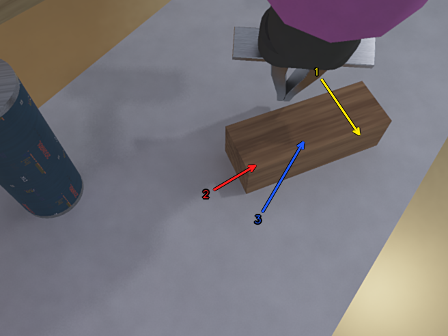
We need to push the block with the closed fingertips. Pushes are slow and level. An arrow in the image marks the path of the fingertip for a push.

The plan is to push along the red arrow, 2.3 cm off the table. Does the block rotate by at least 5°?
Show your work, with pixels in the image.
The push goes from [214, 189] to [254, 165].
In the image, it goes mostly right.
The center of mass is at [305, 136].
The push's line passes through the center of mass.
Pushing right, through the center of mass, slides it with almost no turn.
Answer: No
